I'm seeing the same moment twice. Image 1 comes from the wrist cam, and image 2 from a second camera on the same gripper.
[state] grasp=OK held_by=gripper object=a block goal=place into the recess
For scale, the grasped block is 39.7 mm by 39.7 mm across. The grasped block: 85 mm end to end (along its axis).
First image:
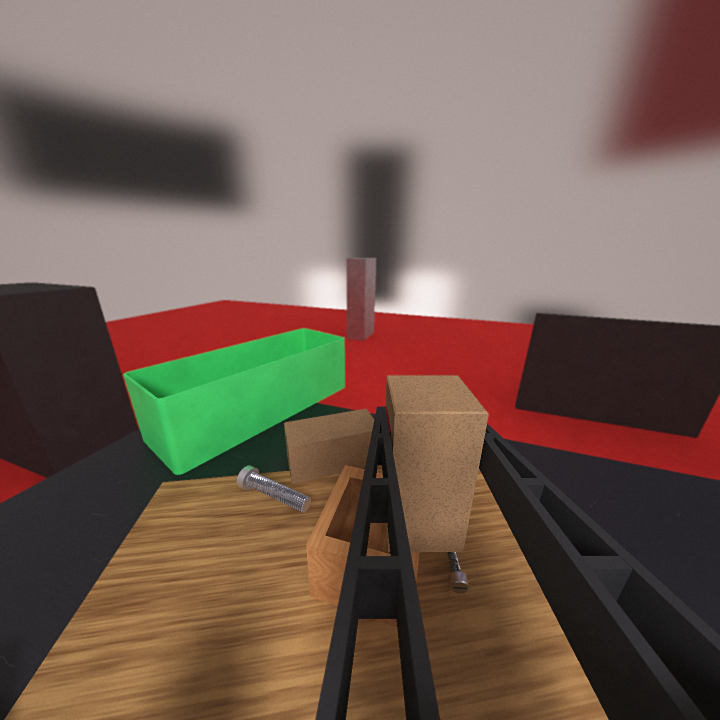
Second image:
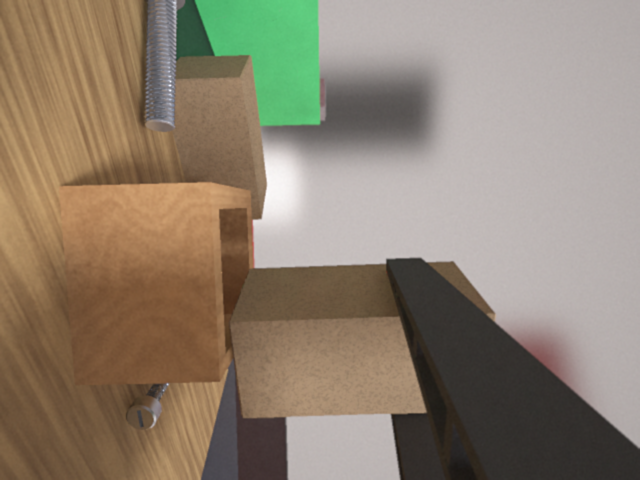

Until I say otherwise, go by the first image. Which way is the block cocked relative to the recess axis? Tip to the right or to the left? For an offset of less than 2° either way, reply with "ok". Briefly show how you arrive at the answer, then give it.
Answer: Tip at (418, 519)
50 mm back along its center line: (425, 450)
If it were straight, that would be at (426, 450)
The difference has a component of 1.2 px to the left
At about 1.94 px/mm, that's 1.2 / 1.94 = 0.6 mm
Its back end leans asin(0.6 / 50) = 1° that way, so its tip points to the right
So: ok
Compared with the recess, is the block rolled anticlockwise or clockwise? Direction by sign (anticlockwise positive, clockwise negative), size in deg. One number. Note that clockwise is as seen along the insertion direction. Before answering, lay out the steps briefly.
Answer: Across its tip, its midline runs from (386, 519) to (450, 519)
Matched to the recess, that would run from (386, 512) to (451, 527)
So it's rolled about 16° anticlockwise
So: 16
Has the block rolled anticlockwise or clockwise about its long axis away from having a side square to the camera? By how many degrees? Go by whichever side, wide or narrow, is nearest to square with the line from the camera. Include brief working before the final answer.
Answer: Across its tip, its midline runs from (386, 519) to (450, 519)
Square to the camera, that would run from (386, 512) to (451, 527)
So it's rolled about 16° anticlockwise
So: 16° anticlockwise
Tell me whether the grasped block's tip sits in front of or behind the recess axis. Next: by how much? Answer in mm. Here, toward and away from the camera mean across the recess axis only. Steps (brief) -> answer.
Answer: The first image: tip at (418, 519), recess at (374, 511)
The second image: tip at (245, 337), recess at (237, 270)
Let g be the gap along the axis, d the offset away from the first image's camera, and s the offset to the right in the first image
s ≈ 26.2 mm
In the first image it looks -2.3 mm out along the axis: 0.66 g + 0.75 d - 0.07 s = -2.3
In the second image it looks 2.6 mm out along the axis: 0.98 g + 0.2 d + 0.05 s = 2.6
Solving: g = 1.8 mm, d = -2.2 mm
So: 2.2 mm in front
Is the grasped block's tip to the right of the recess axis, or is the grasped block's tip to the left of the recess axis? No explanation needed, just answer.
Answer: right
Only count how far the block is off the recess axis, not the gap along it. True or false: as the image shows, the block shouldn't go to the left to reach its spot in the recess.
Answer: False
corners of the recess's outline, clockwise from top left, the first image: (350, 477), (416, 491), (408, 559), (325, 535)
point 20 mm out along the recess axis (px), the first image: (375, 486)
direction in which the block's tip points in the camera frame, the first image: [0.00, 0.93, 0.35]
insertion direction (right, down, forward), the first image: [-0.01, 0.94, 0.35]
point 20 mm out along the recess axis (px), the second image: (290, 268)
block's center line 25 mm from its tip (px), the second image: (310, 335)
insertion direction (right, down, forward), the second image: [-1.00, 0.03, 0.01]
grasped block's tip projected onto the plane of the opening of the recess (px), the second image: (241, 337)
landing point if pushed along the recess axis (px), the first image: (418, 521)
